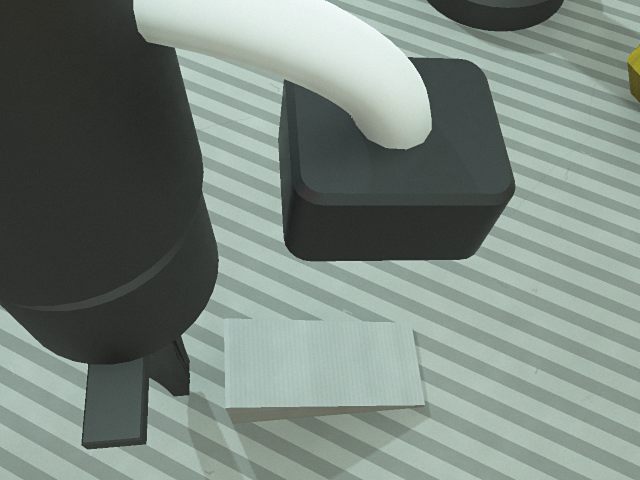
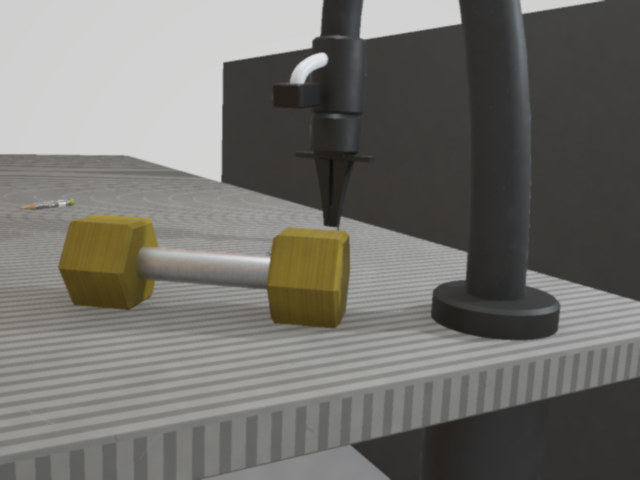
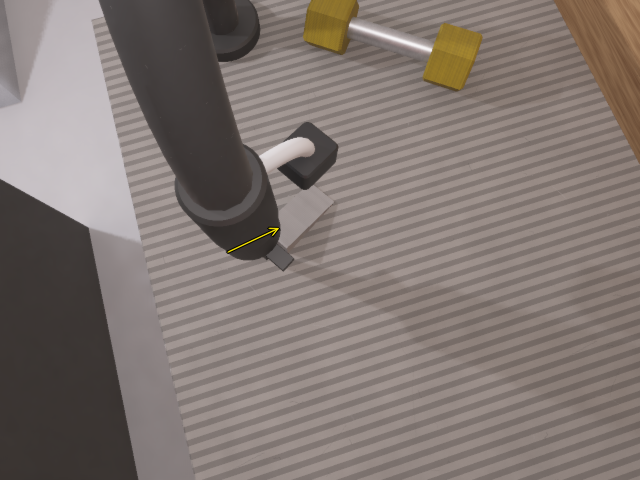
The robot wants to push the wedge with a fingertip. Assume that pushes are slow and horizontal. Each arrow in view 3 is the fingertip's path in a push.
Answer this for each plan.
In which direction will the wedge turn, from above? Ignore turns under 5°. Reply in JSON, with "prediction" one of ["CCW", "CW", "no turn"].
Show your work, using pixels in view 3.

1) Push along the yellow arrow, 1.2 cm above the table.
Center of mass: (293, 222)
Path: (227, 252) to (277, 228)
The line of the push goes through the center of mass.
That leaves almost no lever to turn it.
Answer: {"prediction": "no turn"}
